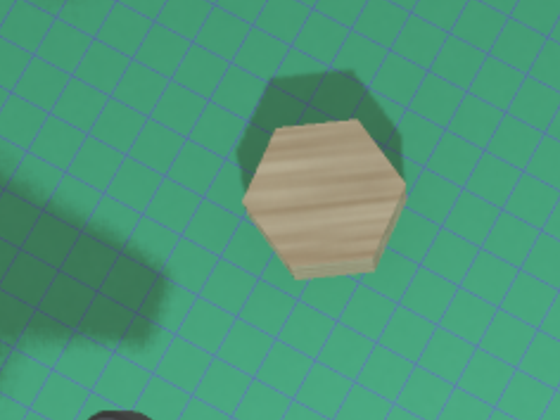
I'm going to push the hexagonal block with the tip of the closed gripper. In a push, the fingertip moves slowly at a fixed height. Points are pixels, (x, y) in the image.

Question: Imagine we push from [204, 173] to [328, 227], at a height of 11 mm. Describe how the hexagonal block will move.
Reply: It slides, and turns counterclockwise by about 30° (seen from above).

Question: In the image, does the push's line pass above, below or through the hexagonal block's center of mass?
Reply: Below it

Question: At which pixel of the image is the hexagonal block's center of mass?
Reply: [326, 201]

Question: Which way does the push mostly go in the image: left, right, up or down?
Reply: right
